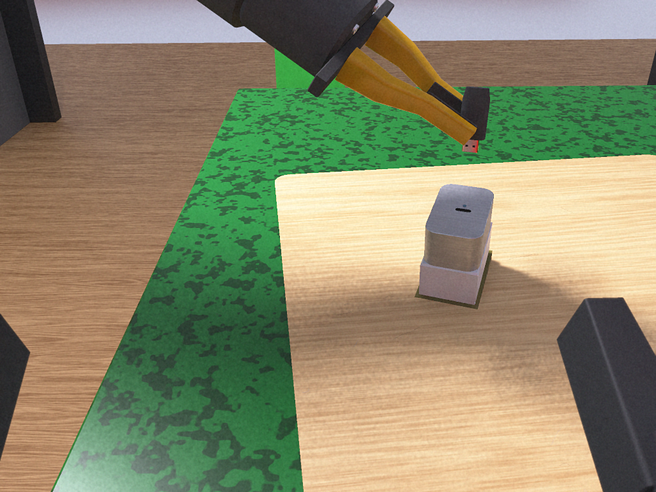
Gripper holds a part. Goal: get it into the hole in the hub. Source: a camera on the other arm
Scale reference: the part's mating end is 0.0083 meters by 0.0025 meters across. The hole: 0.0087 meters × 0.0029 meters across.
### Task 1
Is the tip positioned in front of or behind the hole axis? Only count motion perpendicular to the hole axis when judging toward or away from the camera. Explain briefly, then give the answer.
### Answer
Tip at (469, 151), hole at (463, 210)
Gap along the axis ≈ 33.8 mm
Pushed straight in, it lands at (464, 205)
Its miss has a component of 4.7 px away from the viewer
Scale that way ≈ 1.01 px/mm
Offset = 4.7 / 1.01 = 4.7 mm
Answer: behind

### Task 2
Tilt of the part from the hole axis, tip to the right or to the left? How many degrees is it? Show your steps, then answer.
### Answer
Tip at (469, 151)
30 mm back along its center line: (477, 93)
If it were straight, that would be at (474, 98)
The difference has a component of 1.8 px to the right
At about 2.05 px/mm, that's 1.8 / 2.05 = 0.9 mm
Its back end leans asin(0.9 / 30) = 2° that way, so its tip points to the left
Answer: 2 degrees left

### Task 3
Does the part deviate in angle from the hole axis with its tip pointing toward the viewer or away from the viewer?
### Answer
toward
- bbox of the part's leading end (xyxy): [461, 150, 477, 153]
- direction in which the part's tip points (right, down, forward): [-0.04, 0.94, 0.35]
